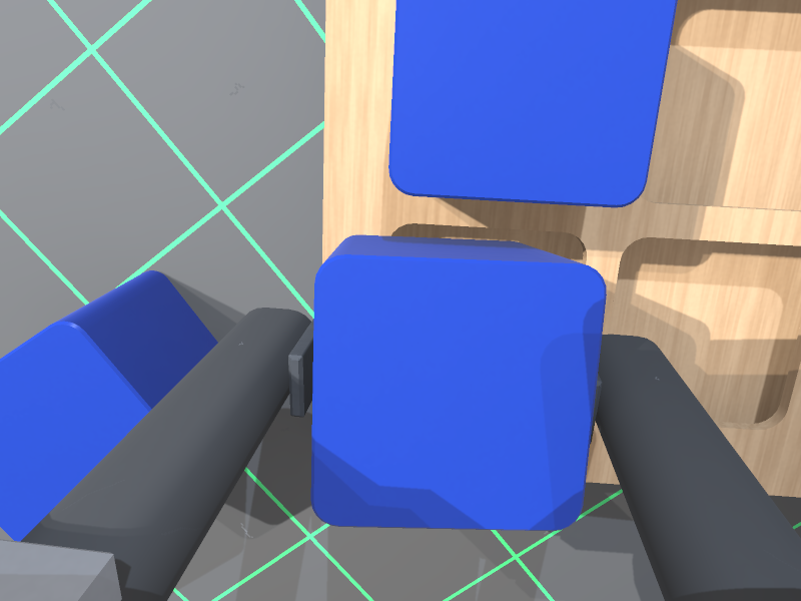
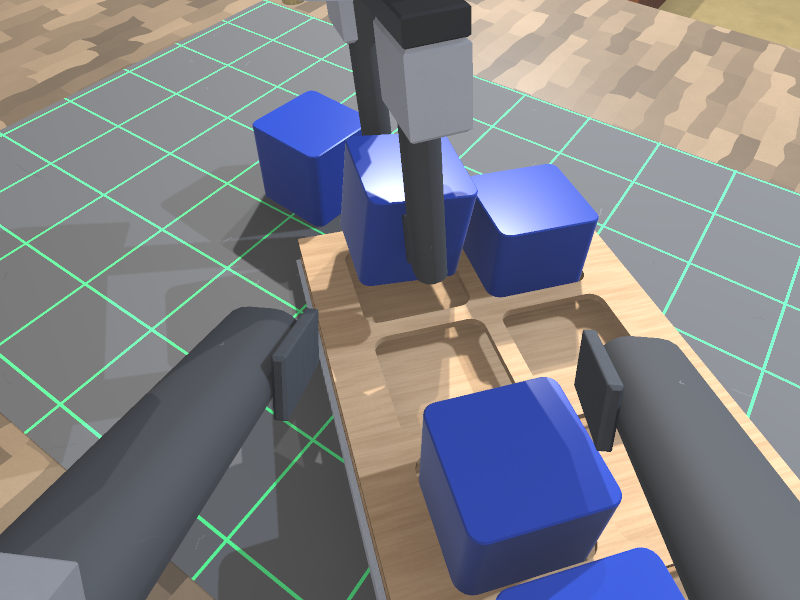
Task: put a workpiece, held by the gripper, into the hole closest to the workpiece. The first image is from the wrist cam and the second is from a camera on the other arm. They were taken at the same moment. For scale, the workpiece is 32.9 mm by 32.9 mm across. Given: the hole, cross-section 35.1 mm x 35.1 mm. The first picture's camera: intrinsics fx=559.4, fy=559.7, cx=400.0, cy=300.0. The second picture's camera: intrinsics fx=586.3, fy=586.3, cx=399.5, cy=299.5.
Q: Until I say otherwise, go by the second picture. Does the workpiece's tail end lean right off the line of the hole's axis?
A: yes
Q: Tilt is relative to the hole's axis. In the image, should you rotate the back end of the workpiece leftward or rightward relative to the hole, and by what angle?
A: Leftward, 6.5°
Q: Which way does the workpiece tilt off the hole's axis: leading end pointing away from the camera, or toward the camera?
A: away
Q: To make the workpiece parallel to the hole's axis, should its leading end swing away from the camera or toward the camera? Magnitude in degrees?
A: toward, 2.4 deg
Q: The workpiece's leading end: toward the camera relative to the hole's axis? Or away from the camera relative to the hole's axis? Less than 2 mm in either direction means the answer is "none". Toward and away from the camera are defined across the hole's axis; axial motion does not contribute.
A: away
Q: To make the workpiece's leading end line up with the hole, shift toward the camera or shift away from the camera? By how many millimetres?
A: toward, 9 mm
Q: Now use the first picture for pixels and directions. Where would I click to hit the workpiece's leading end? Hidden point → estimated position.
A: (430, 332)
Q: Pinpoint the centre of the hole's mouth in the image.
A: (479, 323)
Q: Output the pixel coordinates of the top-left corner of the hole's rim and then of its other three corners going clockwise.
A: (388, 221), (590, 233), (563, 416), (380, 404)
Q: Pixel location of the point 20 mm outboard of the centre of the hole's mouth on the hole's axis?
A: (492, 365)
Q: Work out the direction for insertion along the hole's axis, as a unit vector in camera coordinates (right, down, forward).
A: [0.04, -0.27, 0.96]
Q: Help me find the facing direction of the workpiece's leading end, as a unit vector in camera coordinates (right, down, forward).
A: [-0.03, -0.18, 0.98]
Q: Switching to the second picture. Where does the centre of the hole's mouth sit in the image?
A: (405, 276)
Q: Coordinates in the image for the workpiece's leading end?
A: (397, 246)
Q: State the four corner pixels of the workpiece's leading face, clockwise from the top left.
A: (338, 219), (427, 210), (459, 275), (361, 288)
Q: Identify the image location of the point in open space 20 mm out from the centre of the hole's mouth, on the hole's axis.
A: (406, 229)
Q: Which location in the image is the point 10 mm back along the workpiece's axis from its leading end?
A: (400, 223)
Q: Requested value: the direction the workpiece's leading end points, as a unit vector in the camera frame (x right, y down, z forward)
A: [-0.12, 0.66, 0.74]
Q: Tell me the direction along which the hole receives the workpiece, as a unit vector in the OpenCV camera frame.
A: [-0.01, 0.70, 0.71]
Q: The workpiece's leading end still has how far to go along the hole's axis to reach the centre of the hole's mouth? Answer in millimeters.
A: 6 mm
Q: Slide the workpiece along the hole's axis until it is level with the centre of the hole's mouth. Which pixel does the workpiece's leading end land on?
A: (397, 259)
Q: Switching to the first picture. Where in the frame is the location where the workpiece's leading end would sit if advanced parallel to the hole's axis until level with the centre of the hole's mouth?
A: (430, 322)
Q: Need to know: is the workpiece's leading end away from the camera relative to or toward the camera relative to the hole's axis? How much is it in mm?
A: toward, 2 mm
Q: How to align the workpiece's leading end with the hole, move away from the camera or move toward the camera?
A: away
